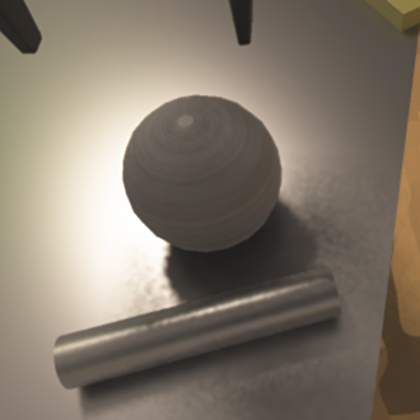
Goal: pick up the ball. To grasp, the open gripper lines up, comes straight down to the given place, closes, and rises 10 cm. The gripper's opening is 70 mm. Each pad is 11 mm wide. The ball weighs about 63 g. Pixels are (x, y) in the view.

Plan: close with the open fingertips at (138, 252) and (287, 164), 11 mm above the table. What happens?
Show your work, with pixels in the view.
Way in: clear.
The fingers overlap it by 48 mm from their tips.
Width at the pads: 58 mm
Once gripped, the pads press on it head-on.
Weight: about 63 g
Center of mass: (204, 173), 3 mm horizontally from the middle of where it's gripped
The pads can hold that.
Answer: It's held firmly, and lifts cleanly.
